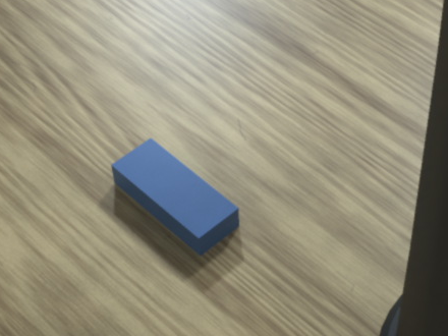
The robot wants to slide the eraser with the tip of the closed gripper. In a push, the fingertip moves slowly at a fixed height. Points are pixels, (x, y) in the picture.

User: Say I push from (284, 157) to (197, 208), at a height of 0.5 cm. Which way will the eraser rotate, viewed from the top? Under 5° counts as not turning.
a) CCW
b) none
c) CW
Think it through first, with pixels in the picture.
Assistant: In the picture, it goes mostly left.
The center of mass is at (174, 195).
The push's line passes below the center of mass.
Pushing left, below the center of mass, turns it clockwise.
Answer: c
